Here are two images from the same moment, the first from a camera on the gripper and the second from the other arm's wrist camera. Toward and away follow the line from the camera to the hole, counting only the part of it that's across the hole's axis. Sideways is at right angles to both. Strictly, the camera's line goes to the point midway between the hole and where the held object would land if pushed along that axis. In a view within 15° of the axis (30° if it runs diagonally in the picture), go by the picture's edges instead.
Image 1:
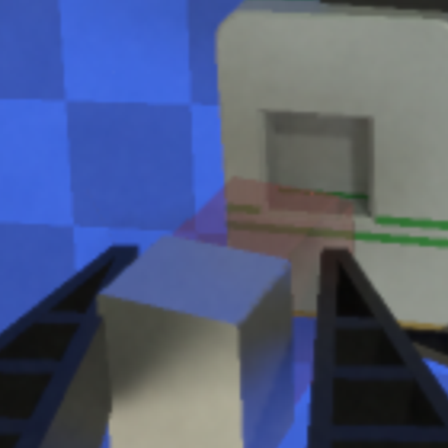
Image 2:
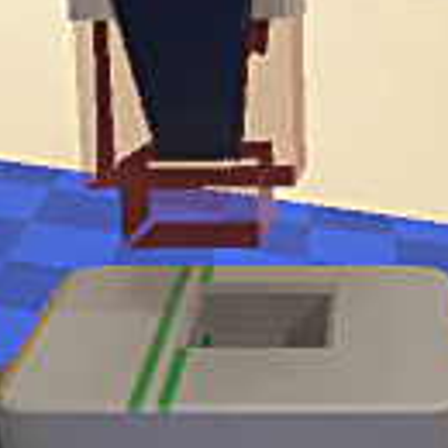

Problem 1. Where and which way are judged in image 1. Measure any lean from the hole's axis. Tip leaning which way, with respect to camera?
Toward the camera.
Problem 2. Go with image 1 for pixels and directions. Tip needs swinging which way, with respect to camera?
Away from the camera.
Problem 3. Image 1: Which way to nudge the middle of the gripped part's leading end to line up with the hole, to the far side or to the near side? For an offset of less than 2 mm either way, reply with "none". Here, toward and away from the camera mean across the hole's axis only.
Near side
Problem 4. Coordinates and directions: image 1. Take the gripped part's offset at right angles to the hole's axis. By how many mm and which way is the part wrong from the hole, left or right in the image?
3.2 mm right
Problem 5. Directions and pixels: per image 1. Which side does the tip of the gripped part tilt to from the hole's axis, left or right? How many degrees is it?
Right, 8°
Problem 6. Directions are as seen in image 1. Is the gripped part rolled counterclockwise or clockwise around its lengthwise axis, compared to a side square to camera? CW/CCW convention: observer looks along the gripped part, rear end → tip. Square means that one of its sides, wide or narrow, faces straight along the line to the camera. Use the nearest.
Counterclockwise
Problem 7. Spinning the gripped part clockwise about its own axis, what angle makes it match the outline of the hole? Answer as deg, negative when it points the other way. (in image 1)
-1
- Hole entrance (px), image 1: x=316, y=167
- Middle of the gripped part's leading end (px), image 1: x=305, y=238
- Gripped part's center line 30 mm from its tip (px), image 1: x=209, y=353
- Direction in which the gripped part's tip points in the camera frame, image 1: [0.37, -0.35, 0.86]
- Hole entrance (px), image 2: x=260, y=313
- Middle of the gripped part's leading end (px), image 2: x=202, y=234
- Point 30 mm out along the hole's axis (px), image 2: x=251, y=67
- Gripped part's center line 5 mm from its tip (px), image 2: x=200, y=192
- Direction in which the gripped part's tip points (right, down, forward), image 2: [0.01, 0.98, 0.19]
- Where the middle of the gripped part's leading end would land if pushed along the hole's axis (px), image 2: x=207, y=315
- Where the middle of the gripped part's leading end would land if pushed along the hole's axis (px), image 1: x=321, y=205
